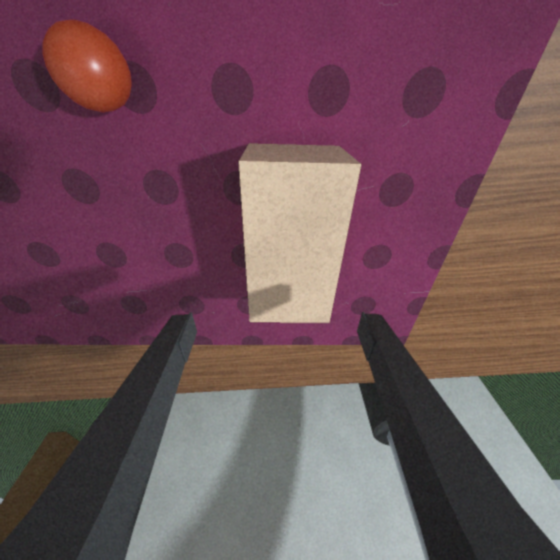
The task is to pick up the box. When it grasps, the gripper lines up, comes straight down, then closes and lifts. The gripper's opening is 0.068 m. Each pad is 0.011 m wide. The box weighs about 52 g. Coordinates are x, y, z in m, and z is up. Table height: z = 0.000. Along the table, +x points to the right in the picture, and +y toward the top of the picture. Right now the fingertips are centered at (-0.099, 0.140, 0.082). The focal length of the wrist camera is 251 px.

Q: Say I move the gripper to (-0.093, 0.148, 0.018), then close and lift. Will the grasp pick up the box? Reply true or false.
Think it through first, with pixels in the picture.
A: Open fingertips: (231, 235) and (344, 235)
Their height above the table: 0.018 m
Way in: clear.
The fingers overlap it by 0.027 m from their tips.
Width at the pads: 0.049 m
Once gripped, the pads press on it head-on.
Weight: about 52 g
Center of mass: (291, 239), 0.002 m horizontally from the middle of where it's gripped
The pads can hold that.
Answer: true
